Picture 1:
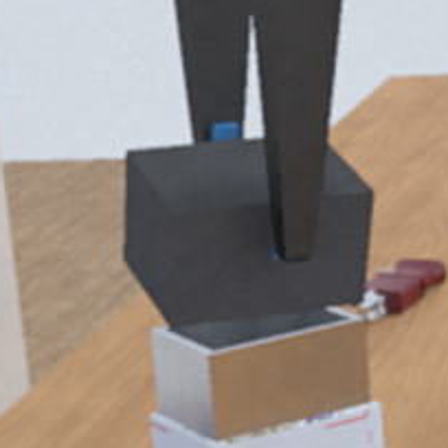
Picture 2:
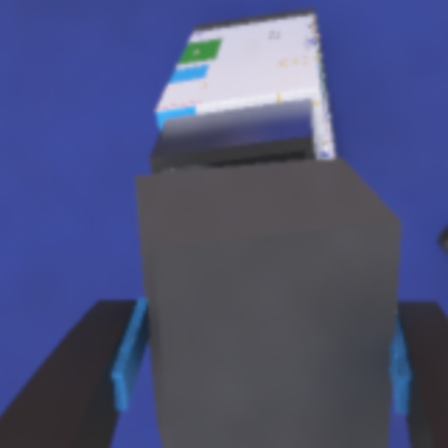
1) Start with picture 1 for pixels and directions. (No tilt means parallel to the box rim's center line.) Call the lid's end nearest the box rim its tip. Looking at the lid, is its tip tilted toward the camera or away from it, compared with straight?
away
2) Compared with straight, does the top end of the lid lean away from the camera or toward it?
toward
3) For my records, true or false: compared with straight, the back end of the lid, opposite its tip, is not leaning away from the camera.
True
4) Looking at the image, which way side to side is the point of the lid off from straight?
Left
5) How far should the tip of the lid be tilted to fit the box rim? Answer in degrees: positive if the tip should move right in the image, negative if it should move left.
+7°
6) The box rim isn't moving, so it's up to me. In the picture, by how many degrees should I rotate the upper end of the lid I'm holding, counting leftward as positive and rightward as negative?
7°
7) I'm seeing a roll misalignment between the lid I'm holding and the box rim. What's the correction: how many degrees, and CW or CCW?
9° CCW
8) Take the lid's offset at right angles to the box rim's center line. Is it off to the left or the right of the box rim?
left
